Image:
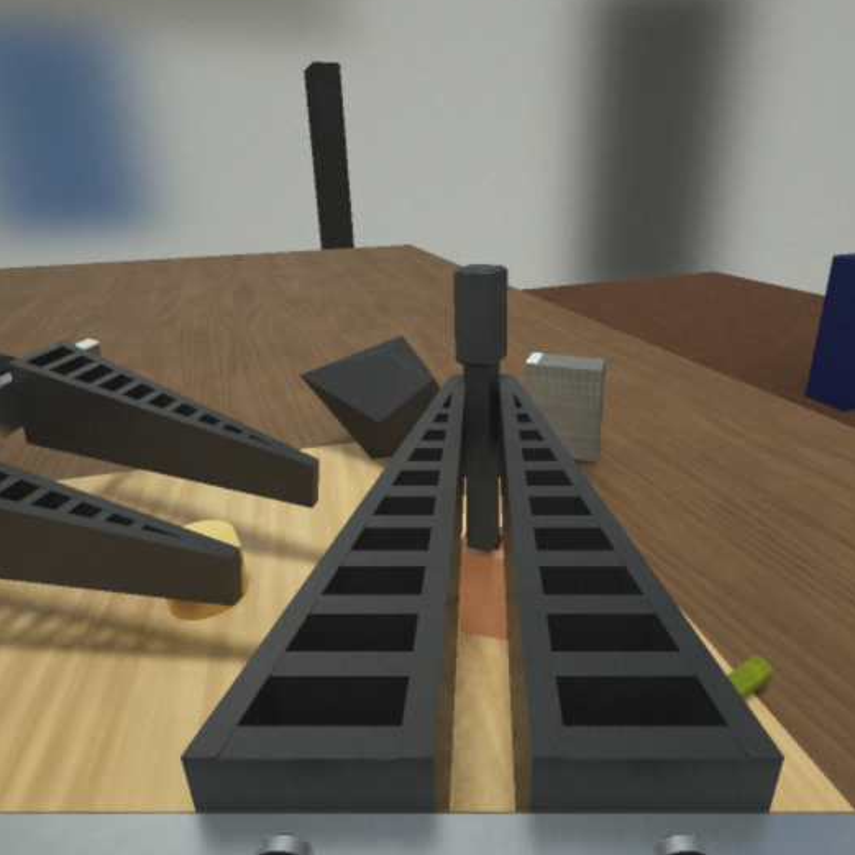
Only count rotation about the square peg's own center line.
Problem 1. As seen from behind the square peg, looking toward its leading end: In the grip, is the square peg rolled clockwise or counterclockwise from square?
Clockwise
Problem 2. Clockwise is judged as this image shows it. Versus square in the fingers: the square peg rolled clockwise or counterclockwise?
Clockwise
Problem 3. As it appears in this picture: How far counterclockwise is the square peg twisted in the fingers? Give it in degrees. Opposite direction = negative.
-24
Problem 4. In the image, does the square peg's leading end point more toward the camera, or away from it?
Away
